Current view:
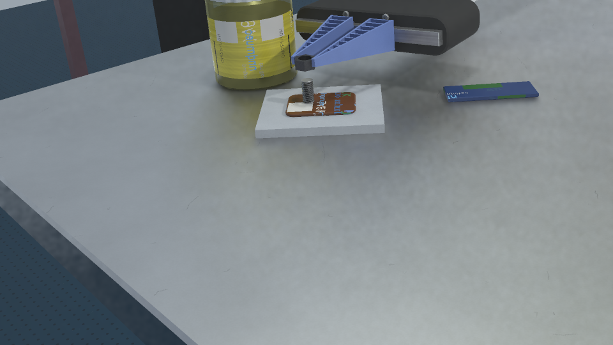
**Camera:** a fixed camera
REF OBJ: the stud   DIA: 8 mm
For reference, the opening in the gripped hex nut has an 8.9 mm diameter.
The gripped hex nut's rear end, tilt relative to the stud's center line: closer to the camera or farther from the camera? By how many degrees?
Closer, 1.3 degrees
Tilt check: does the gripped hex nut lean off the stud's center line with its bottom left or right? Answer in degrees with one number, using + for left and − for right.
0.8
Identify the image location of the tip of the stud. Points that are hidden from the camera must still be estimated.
(306, 79)
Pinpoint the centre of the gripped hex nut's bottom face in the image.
(305, 67)
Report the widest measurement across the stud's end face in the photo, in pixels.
11 px
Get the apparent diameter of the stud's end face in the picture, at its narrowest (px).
4 px
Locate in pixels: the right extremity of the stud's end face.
(312, 79)
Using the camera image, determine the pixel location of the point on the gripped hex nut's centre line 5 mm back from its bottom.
(304, 60)
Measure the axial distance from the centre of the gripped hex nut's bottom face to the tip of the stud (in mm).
8.6 mm
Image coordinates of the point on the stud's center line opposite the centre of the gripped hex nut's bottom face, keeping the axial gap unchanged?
(305, 67)
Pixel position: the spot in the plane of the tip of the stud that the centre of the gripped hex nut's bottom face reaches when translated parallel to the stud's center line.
(306, 80)
